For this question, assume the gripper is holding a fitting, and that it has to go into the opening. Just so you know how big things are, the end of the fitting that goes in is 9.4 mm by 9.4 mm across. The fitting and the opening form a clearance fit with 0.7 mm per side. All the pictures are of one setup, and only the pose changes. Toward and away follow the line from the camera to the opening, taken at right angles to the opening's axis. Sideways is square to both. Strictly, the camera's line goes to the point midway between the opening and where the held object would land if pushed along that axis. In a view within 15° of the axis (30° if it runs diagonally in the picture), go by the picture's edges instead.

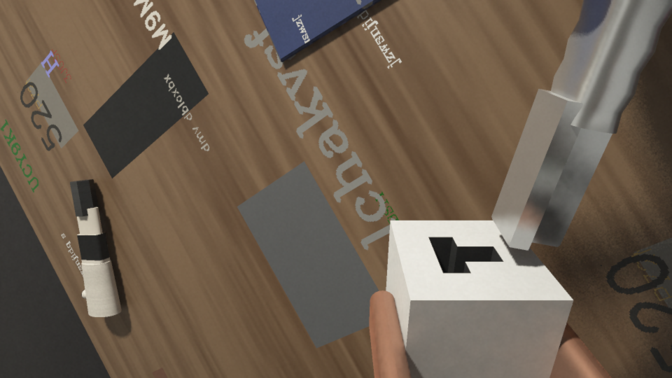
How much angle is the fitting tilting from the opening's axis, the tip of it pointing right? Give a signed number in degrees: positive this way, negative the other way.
-8
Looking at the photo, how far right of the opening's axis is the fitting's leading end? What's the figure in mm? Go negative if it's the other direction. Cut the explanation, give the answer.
9
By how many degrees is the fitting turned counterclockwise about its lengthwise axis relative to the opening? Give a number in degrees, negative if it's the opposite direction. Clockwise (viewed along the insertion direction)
-4
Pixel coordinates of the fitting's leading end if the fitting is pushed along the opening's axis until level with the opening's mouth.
[523, 253]

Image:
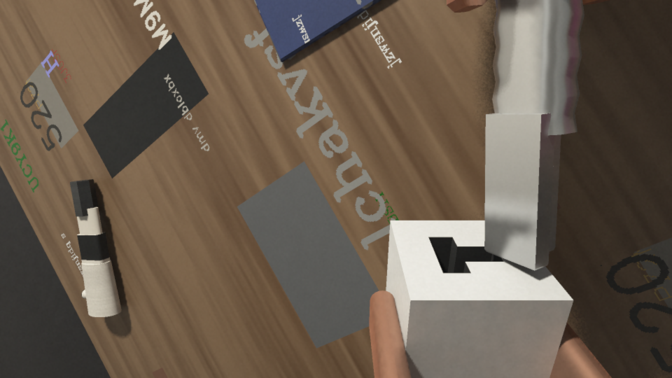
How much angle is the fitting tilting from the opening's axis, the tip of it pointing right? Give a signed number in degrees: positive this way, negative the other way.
9
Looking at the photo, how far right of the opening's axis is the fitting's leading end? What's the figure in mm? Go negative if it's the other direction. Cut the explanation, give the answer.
9
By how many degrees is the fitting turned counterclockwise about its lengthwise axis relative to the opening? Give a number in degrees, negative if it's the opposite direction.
28
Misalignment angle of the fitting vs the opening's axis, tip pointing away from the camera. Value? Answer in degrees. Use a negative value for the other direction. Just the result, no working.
-8
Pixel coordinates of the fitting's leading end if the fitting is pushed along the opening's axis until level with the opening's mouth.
[526, 258]

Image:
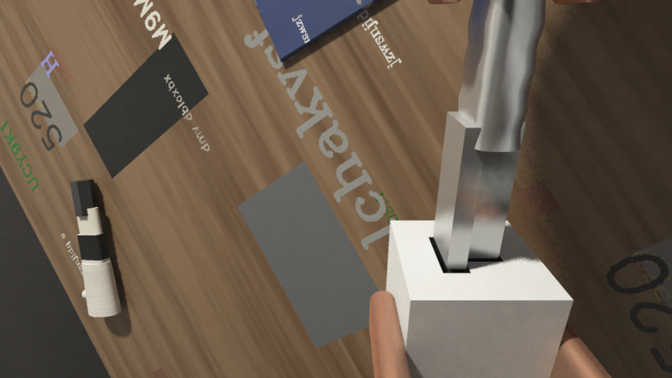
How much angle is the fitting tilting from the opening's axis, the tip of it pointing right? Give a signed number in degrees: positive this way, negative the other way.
0
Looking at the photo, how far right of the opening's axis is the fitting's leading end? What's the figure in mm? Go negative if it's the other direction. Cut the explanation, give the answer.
0
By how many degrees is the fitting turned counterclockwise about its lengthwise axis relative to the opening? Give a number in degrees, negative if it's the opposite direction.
0
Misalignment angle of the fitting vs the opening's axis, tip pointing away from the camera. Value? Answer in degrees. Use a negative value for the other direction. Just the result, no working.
0
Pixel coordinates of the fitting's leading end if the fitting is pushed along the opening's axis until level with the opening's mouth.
[466, 253]

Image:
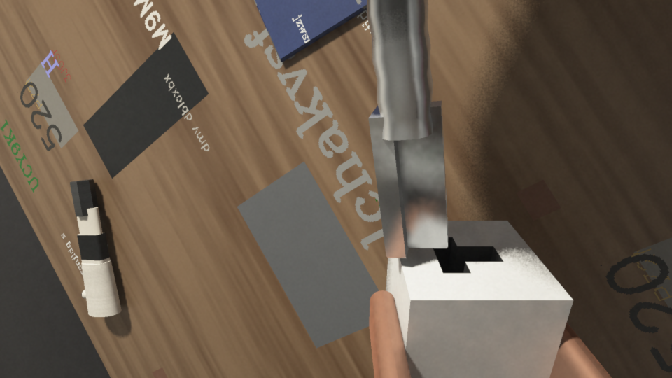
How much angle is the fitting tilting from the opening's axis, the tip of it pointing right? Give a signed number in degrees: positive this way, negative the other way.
8
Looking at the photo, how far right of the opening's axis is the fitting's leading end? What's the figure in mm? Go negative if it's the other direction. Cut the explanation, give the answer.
-8
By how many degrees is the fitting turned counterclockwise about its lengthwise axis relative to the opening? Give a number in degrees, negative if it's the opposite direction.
-16
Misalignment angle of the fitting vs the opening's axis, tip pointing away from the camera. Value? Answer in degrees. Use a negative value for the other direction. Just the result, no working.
3
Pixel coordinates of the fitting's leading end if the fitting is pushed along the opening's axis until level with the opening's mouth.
[417, 254]

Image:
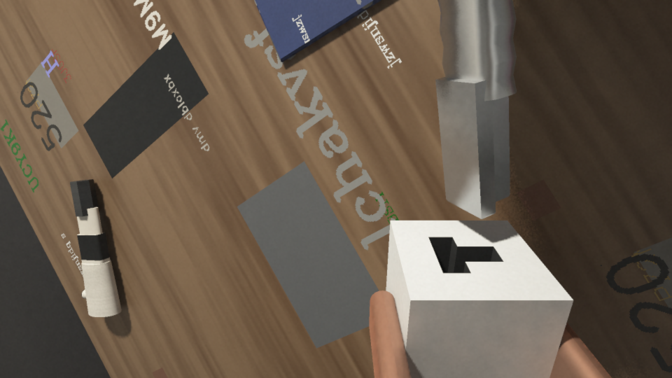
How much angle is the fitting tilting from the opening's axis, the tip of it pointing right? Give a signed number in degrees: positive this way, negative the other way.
10
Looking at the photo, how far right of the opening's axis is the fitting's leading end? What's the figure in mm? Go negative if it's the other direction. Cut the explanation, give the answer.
1
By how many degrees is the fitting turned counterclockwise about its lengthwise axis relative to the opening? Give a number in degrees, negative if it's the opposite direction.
23
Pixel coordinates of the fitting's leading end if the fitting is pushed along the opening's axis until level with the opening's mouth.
[478, 228]

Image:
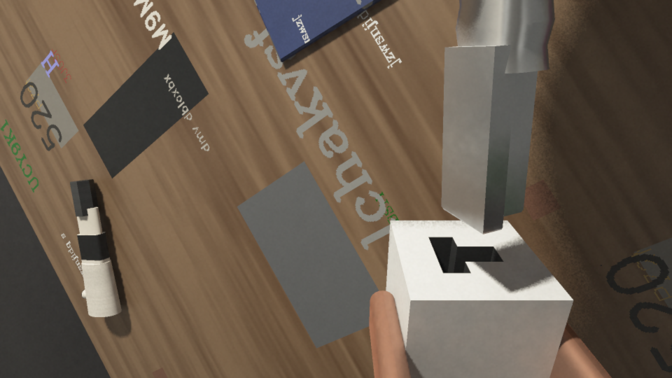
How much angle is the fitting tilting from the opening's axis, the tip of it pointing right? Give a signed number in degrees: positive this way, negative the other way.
5
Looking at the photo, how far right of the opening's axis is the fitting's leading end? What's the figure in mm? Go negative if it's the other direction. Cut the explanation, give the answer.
2
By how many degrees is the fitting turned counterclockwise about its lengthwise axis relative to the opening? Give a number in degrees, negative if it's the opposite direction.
19
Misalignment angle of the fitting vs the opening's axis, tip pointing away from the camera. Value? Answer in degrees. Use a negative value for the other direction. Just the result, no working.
-1
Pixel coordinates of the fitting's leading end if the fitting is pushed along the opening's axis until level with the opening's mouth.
[477, 276]

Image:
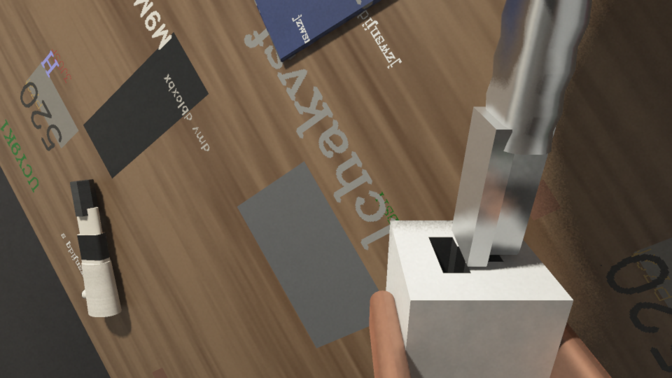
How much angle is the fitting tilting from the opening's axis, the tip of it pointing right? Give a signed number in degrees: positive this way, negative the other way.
-2
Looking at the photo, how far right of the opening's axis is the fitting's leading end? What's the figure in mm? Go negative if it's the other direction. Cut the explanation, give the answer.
3
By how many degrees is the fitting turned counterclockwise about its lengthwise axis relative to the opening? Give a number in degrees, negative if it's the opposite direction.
0
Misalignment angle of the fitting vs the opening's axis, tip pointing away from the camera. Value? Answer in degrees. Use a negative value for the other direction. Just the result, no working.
5
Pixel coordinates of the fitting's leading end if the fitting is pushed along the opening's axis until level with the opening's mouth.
[485, 254]

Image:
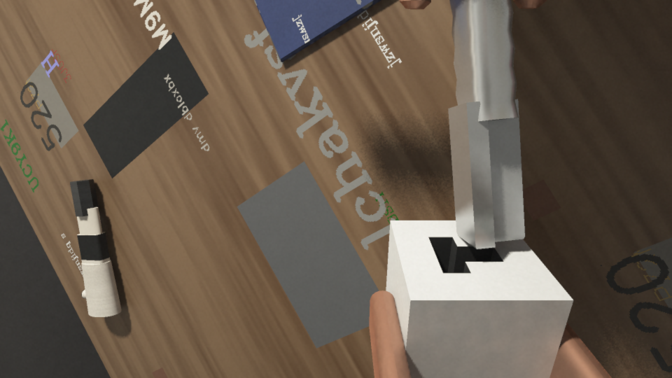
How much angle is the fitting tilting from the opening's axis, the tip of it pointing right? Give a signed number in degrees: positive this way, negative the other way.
12
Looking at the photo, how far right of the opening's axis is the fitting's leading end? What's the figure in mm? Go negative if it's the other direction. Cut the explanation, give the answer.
4
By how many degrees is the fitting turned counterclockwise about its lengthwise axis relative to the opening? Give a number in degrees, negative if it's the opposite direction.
2
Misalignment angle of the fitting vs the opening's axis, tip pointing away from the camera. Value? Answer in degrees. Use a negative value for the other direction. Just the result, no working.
-14
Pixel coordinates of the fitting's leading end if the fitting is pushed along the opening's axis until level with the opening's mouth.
[491, 249]
